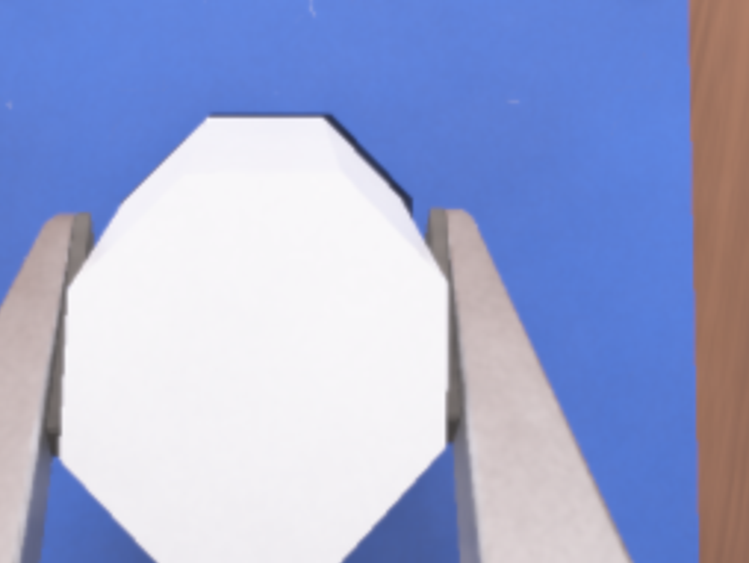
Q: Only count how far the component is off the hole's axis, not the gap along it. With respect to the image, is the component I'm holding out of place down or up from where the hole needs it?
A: up
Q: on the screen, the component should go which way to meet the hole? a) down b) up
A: a
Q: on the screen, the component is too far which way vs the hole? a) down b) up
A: b
